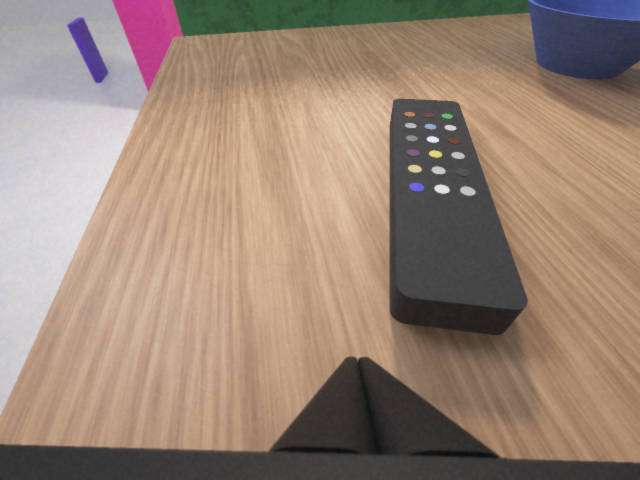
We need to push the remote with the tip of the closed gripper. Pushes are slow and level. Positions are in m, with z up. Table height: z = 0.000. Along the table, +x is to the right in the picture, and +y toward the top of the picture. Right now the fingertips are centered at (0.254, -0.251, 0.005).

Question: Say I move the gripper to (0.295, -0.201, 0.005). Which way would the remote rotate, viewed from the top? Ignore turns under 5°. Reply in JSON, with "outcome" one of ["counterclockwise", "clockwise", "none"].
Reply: {"outcome": "counterclockwise"}

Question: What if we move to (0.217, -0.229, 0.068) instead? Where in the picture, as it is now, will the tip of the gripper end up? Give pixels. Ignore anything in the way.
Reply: (220, 174)

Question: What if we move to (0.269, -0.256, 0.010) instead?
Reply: (404, 373)
